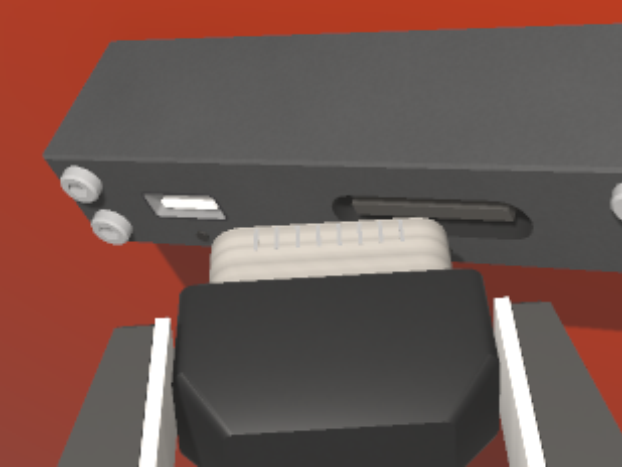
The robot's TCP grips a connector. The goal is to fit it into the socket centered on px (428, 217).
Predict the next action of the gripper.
Tilt the connector's rear end 18 deg left and 18 deg to the far side, pivoting on its leading end. Turn it 19 deg counterclockwise, as seen from its rear end. Move the connector 10.9 mm right and 9.3 mm to the far side. Then slide it straight in.
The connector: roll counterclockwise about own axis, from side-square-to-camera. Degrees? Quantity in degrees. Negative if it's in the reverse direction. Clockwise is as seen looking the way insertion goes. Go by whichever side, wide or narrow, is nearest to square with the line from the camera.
0
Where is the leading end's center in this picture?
[329, 245]
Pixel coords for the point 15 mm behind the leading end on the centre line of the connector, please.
[334, 346]
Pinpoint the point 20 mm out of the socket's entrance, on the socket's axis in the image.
[386, 356]
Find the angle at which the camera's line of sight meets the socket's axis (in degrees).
58
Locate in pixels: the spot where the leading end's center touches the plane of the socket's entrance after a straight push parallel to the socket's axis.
[364, 149]
